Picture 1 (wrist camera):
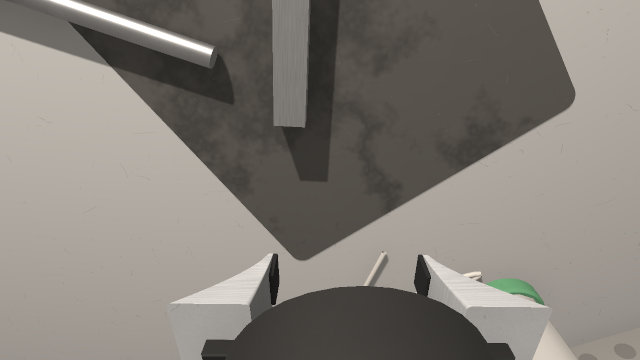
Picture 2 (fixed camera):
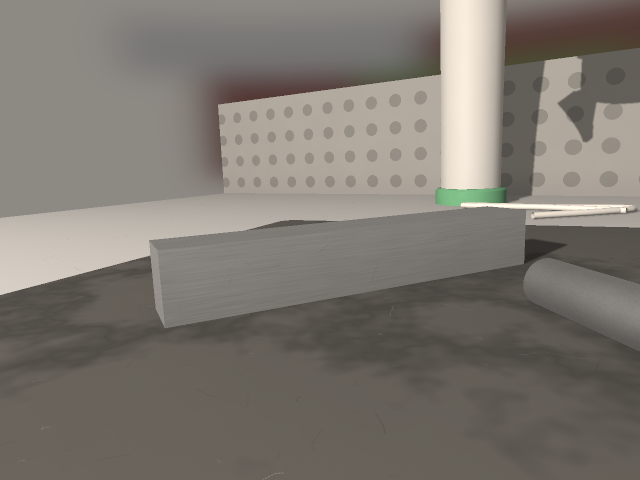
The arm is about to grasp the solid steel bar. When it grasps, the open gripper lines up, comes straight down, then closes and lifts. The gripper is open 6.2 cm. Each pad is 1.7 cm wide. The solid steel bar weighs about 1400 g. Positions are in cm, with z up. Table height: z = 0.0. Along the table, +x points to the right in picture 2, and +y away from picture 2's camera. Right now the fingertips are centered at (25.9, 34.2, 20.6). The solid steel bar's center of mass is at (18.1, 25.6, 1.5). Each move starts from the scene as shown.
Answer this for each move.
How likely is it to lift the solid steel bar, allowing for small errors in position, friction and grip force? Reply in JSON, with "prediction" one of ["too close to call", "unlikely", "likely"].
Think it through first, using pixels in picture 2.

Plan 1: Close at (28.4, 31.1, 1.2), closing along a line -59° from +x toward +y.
Open fingertips: (480, 230) and (569, 242)
Their height above the table: 1.2 cm
Way in: clear.
Between the pads: nothing. They close 1.0 cm to the side of it.
Answer: {"prediction": "unlikely"}

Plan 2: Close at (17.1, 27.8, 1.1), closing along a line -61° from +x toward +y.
Open fingertips: (313, 245) and (372, 263)
Their height above the table: 1.1 cm
Way in: a finger hits the solid steel bar at (387, 222).
Answer: {"prediction": "unlikely"}

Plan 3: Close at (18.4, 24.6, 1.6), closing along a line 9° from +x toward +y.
Open fingertips: (304, 260) and (430, 251)
Their height above the table: 1.6 cm
Way in: a finger hits the solid steel bar at (301, 233).
Answer: {"prediction": "unlikely"}
